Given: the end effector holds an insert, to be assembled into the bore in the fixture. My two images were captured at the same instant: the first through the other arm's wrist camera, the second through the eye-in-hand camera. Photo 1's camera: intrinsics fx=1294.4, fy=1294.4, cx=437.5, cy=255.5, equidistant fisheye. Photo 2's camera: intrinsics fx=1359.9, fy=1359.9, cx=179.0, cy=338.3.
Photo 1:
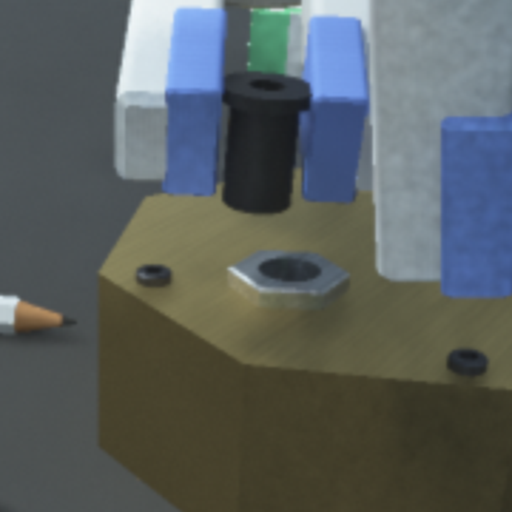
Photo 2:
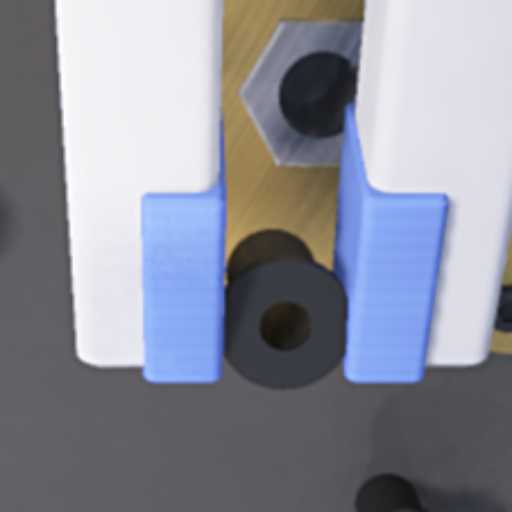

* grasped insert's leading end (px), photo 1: (256,201)
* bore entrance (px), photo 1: (289,269)
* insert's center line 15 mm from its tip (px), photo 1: (266,96)
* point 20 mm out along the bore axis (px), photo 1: (299,144)
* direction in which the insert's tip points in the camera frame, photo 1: [-0.14, 0.91, 0.39]
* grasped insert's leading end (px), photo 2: (270,272)
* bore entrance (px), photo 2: (321,95)
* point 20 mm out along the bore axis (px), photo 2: (341,124)
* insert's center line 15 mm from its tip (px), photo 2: (284,320)
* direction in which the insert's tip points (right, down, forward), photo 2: [-0.02, -0.35, 0.94]
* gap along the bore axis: 16.3 mm
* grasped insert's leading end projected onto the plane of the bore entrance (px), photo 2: (261,235)
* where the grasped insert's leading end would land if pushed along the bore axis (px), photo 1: (249,310)
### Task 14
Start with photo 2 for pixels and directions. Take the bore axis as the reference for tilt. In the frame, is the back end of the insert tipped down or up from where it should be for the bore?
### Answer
down
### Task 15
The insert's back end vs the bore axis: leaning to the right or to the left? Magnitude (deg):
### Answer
right, 1°
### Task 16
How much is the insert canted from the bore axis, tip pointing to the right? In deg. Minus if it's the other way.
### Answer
-1
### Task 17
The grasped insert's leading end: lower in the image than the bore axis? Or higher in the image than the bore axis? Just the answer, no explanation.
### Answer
lower
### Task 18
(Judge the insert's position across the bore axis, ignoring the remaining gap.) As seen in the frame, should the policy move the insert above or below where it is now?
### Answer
Above
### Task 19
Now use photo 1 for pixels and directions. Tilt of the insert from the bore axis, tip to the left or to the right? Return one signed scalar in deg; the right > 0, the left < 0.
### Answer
-1
